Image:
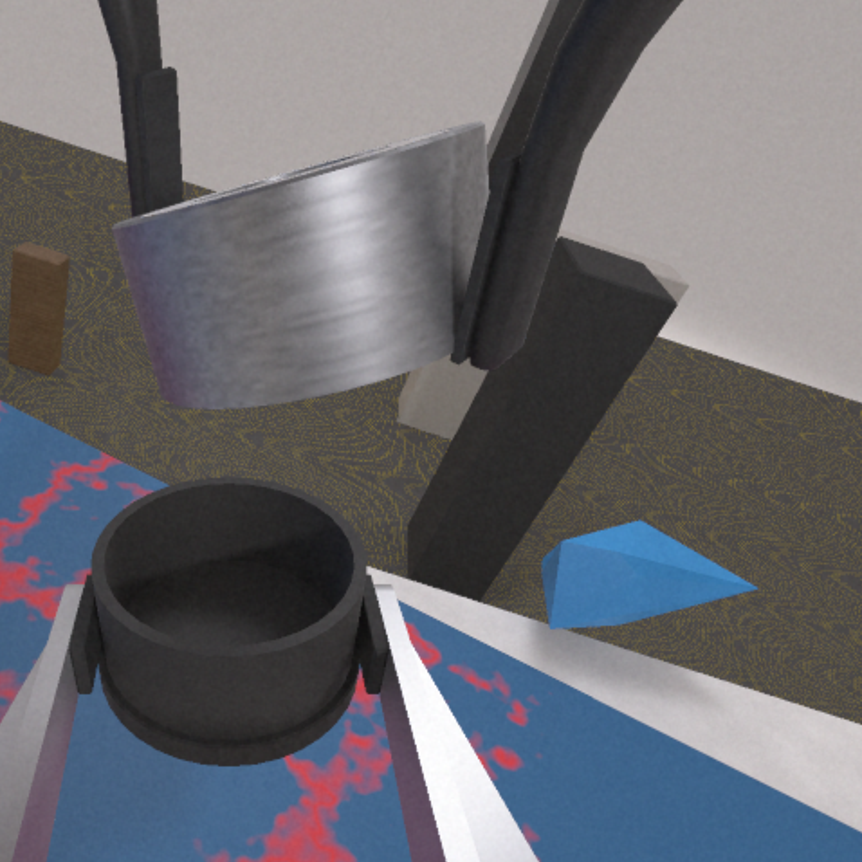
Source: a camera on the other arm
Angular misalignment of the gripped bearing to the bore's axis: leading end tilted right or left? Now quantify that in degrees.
Right, 15°
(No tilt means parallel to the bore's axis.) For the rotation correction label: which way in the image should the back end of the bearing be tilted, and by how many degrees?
Right, 15°
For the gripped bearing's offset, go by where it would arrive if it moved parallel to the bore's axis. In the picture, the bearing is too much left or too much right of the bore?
Too much right
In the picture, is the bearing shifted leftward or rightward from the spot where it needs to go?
It's shifted rightward.
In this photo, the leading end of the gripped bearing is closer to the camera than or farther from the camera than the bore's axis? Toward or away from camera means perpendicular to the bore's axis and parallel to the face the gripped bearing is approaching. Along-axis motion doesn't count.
Closer
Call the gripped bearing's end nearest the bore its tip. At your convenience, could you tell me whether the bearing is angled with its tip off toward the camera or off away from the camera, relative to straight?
Toward
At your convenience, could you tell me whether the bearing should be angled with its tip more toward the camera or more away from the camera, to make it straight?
Away
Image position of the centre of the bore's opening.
(229, 554)
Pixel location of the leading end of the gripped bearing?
(319, 347)
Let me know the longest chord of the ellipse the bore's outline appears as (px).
250 px
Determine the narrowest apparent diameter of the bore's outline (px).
161 px
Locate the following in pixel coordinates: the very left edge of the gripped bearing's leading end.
(162, 384)
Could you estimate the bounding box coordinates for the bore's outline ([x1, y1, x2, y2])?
[103, 484, 354, 644]
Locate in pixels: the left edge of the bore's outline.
(106, 549)
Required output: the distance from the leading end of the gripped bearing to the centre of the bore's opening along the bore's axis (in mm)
36.4 mm
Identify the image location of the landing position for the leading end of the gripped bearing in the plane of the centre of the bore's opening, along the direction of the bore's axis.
(298, 583)
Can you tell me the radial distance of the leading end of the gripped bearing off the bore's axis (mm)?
12.4 mm
